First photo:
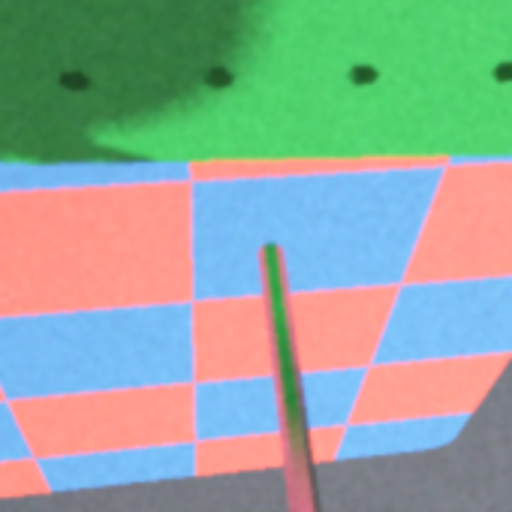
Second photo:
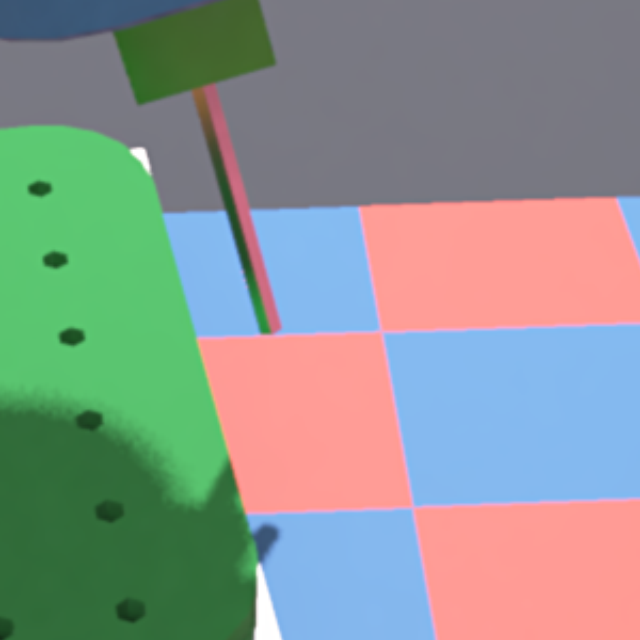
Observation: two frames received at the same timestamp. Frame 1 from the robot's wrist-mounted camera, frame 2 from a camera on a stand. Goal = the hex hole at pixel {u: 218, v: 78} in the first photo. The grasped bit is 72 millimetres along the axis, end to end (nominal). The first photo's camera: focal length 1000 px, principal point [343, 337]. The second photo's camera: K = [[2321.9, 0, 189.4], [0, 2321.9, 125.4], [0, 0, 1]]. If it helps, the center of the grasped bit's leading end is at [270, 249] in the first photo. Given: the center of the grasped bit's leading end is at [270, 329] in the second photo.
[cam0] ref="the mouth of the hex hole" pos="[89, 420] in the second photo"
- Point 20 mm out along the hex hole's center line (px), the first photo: [210, 231]
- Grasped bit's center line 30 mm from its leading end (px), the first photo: [296, 442]
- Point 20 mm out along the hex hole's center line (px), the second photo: [86, 305]
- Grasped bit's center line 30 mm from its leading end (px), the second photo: [217, 140]
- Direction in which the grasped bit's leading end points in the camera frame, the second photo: [0.24, 0.83, 0.50]
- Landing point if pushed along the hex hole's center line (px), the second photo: [269, 377]
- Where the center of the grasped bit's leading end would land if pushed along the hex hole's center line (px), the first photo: [271, 193]
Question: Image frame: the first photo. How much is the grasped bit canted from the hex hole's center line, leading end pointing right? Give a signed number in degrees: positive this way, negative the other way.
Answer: -6
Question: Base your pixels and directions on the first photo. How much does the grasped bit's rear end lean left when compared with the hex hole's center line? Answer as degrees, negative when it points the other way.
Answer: -6
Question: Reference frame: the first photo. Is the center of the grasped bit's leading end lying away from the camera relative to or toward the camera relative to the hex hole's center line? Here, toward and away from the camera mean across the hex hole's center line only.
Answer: Away
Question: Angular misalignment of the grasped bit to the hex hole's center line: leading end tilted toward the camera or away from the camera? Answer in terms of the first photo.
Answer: Away
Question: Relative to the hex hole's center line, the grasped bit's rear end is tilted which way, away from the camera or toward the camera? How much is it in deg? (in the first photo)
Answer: Toward, 14 deg
